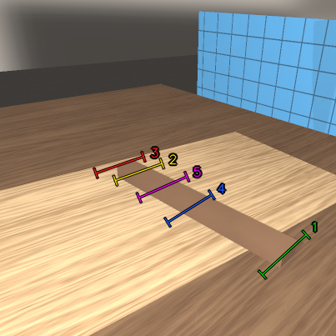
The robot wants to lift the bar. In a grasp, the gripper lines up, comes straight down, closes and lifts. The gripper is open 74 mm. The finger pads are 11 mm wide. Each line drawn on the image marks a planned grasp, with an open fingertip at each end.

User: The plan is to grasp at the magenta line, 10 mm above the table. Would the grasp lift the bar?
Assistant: Yes.
